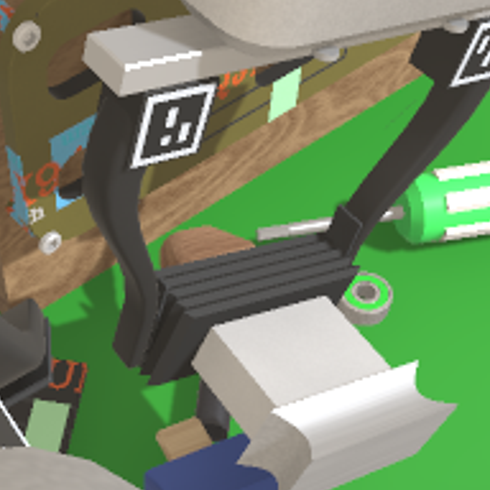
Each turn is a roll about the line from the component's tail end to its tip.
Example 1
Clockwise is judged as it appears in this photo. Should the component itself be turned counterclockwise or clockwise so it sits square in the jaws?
counterclockwise
